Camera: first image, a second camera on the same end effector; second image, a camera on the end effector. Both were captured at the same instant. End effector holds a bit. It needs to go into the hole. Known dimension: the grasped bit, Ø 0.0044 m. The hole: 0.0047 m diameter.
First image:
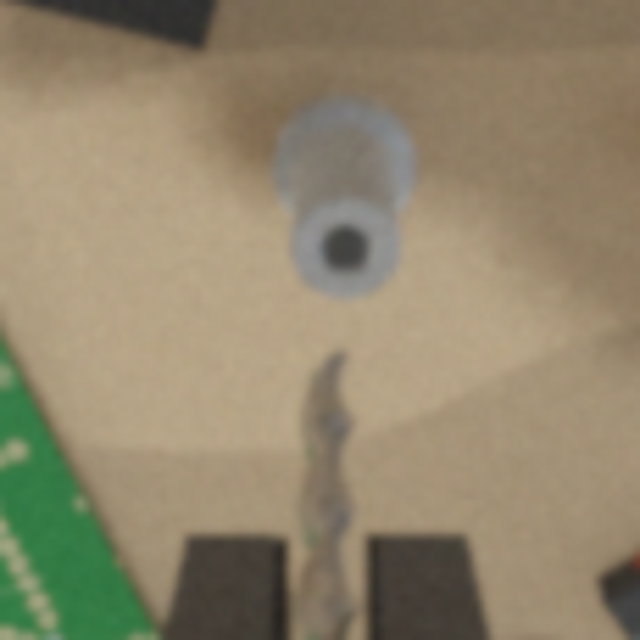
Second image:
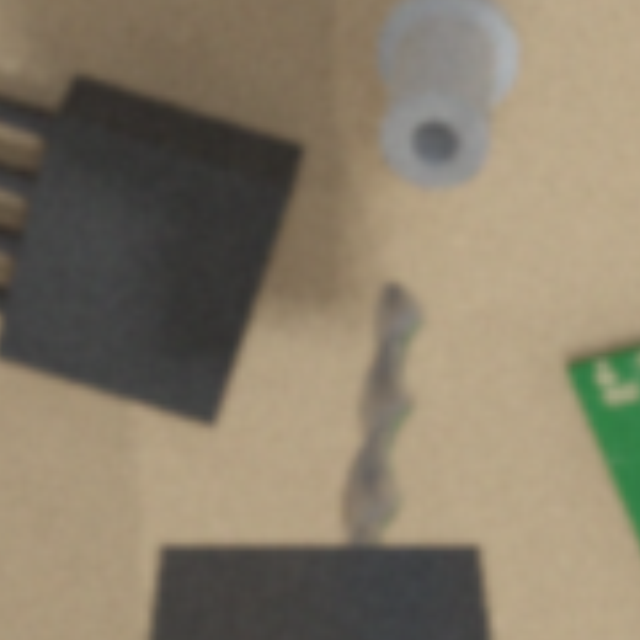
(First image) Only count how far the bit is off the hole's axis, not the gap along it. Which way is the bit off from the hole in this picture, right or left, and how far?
Left, 1.5 mm
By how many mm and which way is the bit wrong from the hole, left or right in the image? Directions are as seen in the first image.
1.5 mm left
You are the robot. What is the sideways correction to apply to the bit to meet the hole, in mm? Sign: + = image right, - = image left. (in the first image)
+1.5 mm
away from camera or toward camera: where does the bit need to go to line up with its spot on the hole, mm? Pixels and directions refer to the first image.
away from camera, 0.8 mm
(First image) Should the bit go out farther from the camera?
Yes
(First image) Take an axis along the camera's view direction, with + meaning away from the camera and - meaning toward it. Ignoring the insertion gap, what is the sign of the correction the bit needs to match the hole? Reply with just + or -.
+
